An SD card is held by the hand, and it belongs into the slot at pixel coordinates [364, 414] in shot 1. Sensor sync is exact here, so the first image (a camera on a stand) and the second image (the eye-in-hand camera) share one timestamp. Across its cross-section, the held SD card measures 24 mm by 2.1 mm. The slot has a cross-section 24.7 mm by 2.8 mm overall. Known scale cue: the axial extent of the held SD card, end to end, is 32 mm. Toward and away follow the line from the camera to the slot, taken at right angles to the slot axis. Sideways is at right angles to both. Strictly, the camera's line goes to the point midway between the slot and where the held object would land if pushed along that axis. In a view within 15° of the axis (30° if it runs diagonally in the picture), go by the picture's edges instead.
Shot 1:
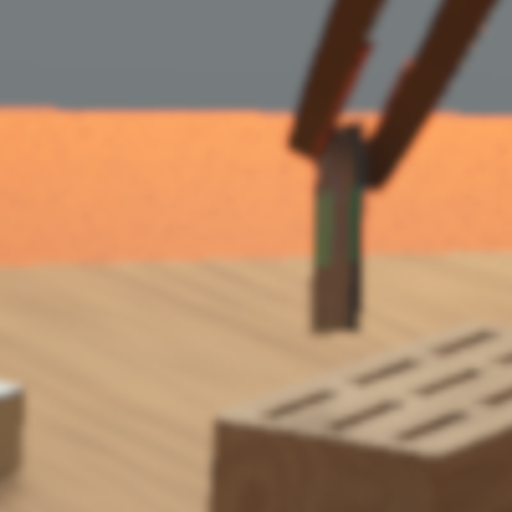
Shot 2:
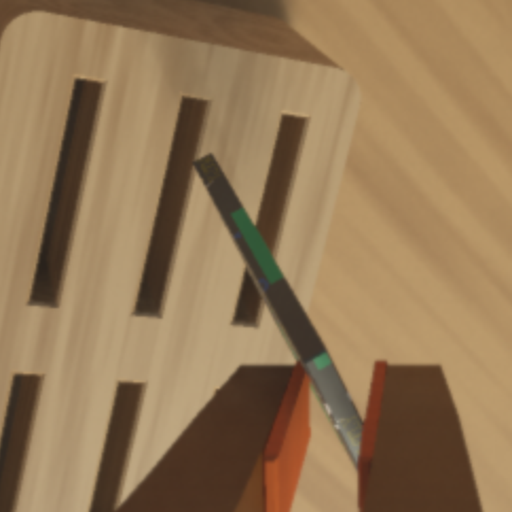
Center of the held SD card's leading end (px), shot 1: (335, 333)
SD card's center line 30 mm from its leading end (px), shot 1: (340, 138)
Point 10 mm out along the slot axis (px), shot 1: (369, 351)
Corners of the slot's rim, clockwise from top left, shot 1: (322, 426), (388, 401), (405, 403), (339, 429)
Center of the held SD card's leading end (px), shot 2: (246, 245)
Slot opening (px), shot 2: (171, 208)
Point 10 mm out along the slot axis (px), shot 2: (187, 240)
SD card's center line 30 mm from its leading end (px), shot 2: (355, 437)
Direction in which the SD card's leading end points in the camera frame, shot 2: [-0.42, -0.45, 0.79]
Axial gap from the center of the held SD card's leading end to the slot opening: 12.2 mm
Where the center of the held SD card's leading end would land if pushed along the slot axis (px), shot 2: (222, 205)
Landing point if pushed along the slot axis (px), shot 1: (329, 410)
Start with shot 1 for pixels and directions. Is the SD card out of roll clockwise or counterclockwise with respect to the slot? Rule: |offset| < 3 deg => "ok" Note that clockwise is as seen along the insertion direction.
Counterclockwise
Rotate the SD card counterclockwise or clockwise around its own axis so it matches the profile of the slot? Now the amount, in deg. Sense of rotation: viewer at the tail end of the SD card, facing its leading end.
Clockwise, 38 deg
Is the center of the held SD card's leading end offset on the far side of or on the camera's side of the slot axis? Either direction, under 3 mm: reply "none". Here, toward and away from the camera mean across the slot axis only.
none
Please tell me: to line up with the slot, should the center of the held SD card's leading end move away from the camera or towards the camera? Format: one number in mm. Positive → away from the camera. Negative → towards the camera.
-1.2
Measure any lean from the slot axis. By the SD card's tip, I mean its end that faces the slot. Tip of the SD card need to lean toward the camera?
No
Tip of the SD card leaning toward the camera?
Yes
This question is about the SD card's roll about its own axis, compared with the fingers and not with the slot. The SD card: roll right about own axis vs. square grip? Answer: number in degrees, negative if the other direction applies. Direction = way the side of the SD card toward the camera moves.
17
